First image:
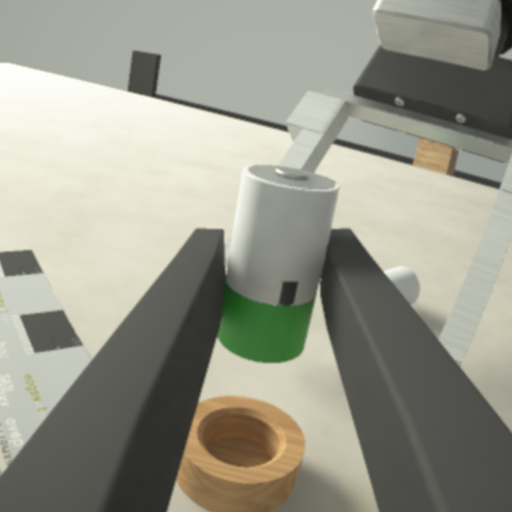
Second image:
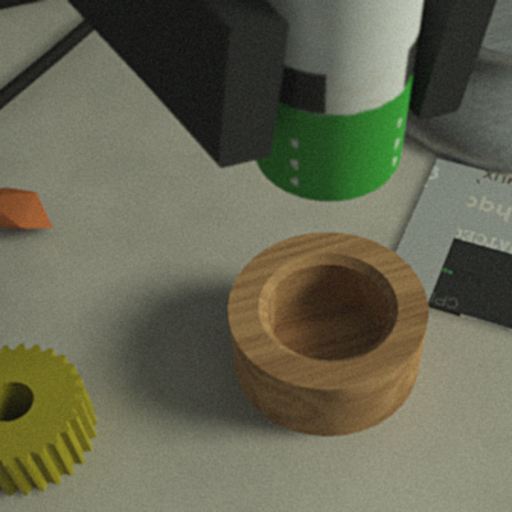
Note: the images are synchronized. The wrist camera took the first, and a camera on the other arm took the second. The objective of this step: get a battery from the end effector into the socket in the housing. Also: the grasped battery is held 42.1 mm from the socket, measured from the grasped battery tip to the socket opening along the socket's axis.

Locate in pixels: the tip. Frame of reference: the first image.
(260, 339)
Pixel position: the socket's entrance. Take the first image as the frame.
(241, 435)
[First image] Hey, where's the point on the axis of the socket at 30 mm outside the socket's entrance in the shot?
(254, 368)
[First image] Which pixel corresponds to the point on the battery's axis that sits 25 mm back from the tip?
(275, 263)
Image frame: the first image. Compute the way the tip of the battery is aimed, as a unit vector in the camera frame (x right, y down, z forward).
[-0.17, 0.97, 0.18]
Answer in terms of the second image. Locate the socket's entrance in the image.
(328, 305)
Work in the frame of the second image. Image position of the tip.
(327, 148)
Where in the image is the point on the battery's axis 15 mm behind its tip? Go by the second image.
(330, 77)
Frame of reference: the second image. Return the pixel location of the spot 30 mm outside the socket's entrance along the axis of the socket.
(331, 204)
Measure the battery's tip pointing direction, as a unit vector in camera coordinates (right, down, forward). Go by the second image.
[-0.02, 0.53, 0.85]
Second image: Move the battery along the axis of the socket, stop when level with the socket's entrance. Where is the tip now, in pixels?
(324, 300)
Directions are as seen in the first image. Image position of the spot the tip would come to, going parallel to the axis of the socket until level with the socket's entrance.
(241, 439)
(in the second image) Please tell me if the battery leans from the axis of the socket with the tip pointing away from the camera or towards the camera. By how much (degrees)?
2 degrees away
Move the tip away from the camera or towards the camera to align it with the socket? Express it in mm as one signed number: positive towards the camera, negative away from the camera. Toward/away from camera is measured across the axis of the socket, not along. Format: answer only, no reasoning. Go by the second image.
1.4
